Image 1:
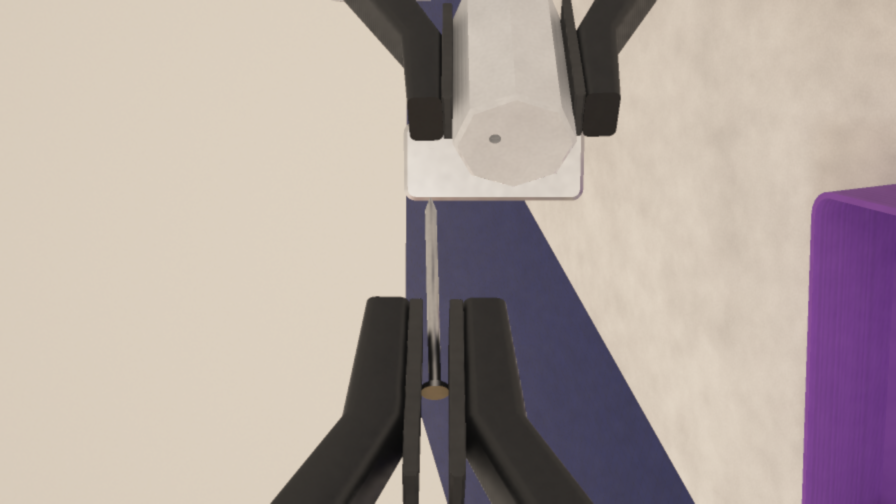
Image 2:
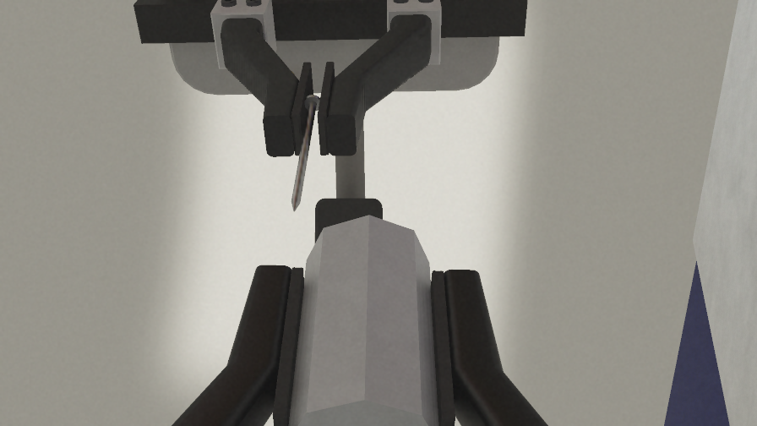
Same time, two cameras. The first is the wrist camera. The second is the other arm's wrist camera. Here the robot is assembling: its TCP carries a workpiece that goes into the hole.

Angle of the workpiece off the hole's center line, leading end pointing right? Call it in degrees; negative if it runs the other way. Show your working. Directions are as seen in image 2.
Leading end at [294, 211]
30 mm back along its center line: [308, 127]
If it were straight, that would be at [305, 132]
The difference has a component of 3.1 px right
At about 4.05 px/mm, that's 3.1 / 4.05 = 0.8 mm
Its rear end leans asin(0.8 / 30) = 2° that way, so its leading end points left
Answer: -2

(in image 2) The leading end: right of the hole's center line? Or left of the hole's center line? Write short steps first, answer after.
Leading end at [294, 211], hole at [348, 264]
Gap along the axis ≈ 15.6 mm
Pushed straight in, it lands at [287, 261]
Its miss has a component of 61.6 px left
Scale that way ≈ 4.94 px/mm
Offset = 61.6 / 4.94 = 12.5 mm
Answer: Left

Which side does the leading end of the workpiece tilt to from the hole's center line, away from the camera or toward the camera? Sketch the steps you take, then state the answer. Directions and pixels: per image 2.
Leading end at [294, 211]
30 mm back along its center line: [308, 127]
If it were straight, that would be at [305, 132]
The difference has a component of 5.2 px toward the camera
At about 3.33 px/mm, that's 5.2 / 3.33 = 1.6 mm
Its rear end leans asin(1.6 / 30) = 3° that way, so its leading end points away from the camera
Answer: Away
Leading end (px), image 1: [430, 198]
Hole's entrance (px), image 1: [495, 138]
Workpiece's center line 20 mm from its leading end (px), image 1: [432, 285]
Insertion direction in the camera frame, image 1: [0.00, -0.75, 0.66]
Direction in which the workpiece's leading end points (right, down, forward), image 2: [-0.04, 0.69, -0.72]
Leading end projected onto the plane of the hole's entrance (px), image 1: [431, 141]
